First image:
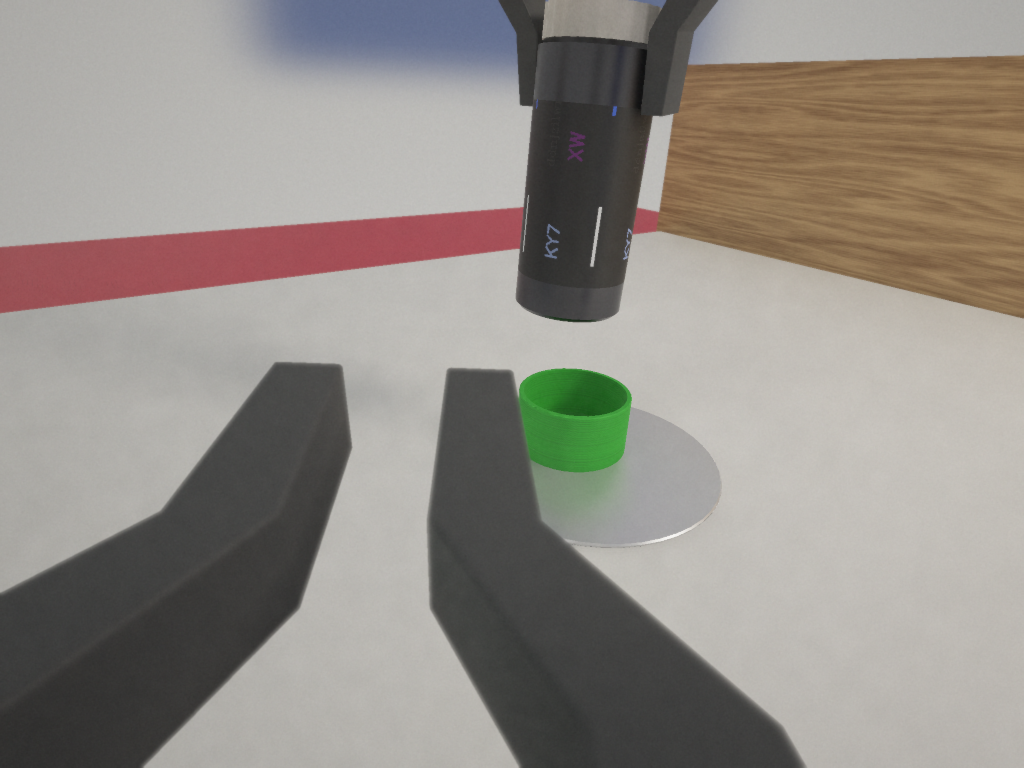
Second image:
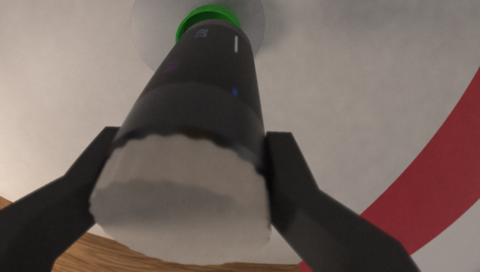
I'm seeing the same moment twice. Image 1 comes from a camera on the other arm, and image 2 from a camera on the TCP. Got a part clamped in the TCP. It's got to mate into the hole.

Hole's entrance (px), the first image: (575,391)
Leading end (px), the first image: (566,306)
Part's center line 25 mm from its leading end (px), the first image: (573,253)
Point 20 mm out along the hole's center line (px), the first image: (578,354)
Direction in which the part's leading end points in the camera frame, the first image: [-0.08, 0.90, 0.43]
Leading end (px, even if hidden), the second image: (214,55)
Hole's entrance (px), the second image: (208,41)
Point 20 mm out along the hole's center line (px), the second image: (206,49)
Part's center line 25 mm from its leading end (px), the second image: (210,70)
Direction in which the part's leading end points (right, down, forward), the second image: [-0.01, -0.65, 0.76]
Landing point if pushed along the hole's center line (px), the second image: (217,37)
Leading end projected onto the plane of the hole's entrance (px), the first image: (559,389)

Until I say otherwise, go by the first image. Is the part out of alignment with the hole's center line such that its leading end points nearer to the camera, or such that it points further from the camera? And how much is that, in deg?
1° nearer

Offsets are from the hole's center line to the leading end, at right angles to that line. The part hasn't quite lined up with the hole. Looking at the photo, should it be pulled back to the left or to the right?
It should be pulled back to the right.

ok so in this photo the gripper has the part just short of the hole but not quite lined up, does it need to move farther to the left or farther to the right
farther to the right

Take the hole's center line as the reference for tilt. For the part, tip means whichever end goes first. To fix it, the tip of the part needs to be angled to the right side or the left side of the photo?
It needs to be angled to the right side.

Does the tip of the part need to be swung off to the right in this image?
Yes.

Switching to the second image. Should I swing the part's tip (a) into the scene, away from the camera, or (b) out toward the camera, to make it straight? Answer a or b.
a
